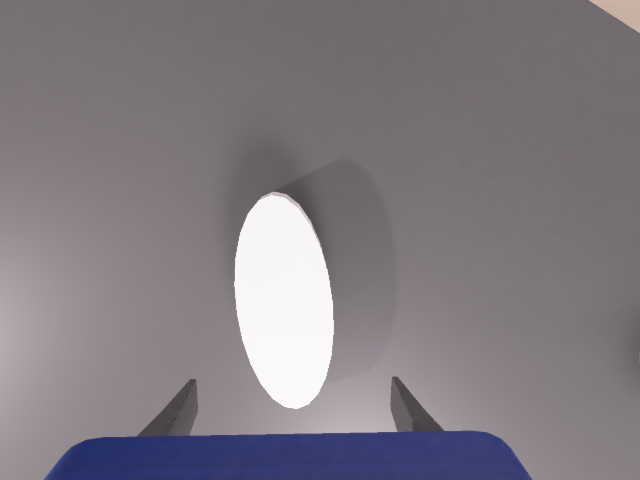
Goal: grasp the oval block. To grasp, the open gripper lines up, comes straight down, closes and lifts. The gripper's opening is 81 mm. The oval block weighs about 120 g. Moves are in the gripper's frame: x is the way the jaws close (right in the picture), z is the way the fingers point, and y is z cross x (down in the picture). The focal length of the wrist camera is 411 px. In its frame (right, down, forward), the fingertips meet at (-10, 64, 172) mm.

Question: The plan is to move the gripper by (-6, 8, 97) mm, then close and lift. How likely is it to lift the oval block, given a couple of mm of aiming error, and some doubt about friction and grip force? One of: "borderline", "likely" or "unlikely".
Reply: likely

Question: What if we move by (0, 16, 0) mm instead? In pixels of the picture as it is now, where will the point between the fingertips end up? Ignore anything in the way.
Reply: (295, 427)

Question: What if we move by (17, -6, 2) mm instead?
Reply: (334, 378)

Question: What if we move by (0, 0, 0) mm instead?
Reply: (294, 393)

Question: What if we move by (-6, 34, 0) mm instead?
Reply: (280, 462)

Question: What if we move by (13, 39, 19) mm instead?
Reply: (322, 440)

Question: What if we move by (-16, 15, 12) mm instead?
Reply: (261, 406)

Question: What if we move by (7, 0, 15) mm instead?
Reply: (311, 373)

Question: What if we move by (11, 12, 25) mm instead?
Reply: (318, 384)
